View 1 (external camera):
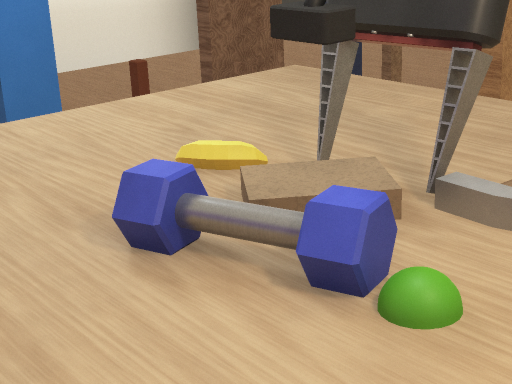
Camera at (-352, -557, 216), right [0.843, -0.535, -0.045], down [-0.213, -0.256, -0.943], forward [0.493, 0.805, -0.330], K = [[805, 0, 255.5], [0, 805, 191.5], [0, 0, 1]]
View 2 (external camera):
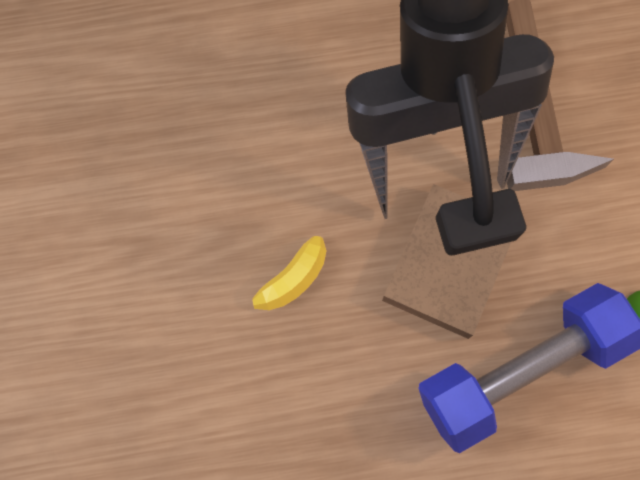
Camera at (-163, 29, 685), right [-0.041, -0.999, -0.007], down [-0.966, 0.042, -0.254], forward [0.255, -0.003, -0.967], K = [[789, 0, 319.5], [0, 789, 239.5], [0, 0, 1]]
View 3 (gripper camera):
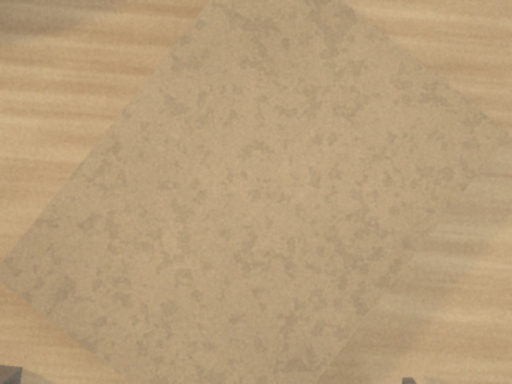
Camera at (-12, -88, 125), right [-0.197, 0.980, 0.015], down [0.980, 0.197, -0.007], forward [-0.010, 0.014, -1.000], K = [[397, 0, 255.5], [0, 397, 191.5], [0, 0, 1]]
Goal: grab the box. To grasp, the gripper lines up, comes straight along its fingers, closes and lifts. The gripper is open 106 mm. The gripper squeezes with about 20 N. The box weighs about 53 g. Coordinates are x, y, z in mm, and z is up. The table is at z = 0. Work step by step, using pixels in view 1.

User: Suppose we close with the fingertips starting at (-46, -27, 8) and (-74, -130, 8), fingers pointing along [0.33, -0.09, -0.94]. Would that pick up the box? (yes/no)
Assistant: Open fingertips: (236, 185) and (278, 231)
Their height above the table: 8 mm
Way in: a finger hits the box at (241, 181).
Answer: no
